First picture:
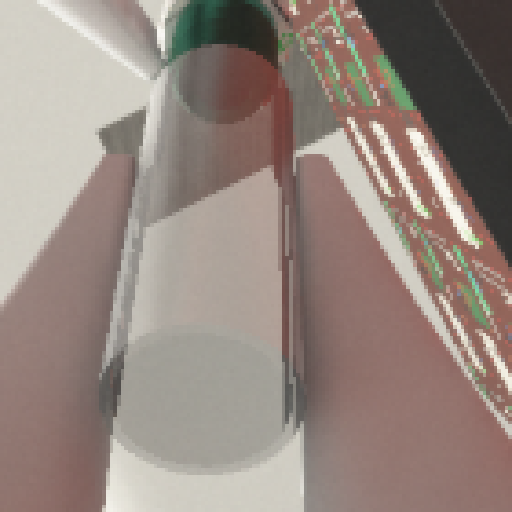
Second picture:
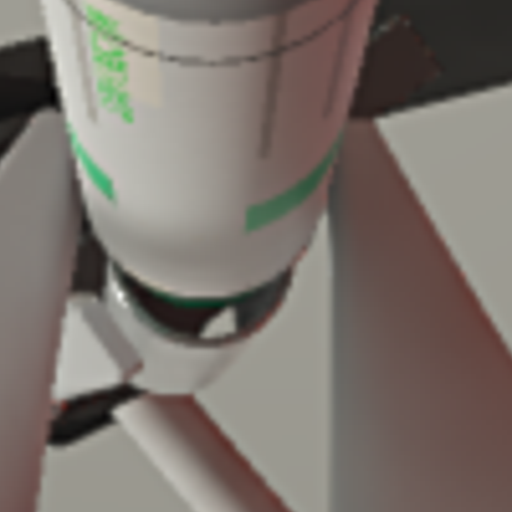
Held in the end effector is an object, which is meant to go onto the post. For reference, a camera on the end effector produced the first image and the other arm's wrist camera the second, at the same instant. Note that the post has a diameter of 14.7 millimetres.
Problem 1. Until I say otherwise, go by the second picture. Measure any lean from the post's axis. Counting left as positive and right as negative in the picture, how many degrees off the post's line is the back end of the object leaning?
3.6°

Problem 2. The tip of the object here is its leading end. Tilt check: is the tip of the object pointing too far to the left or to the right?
right

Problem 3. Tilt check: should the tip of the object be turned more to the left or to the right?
left

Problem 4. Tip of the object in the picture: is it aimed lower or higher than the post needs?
lower

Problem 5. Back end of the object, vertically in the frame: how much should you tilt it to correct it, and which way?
4.1°, down
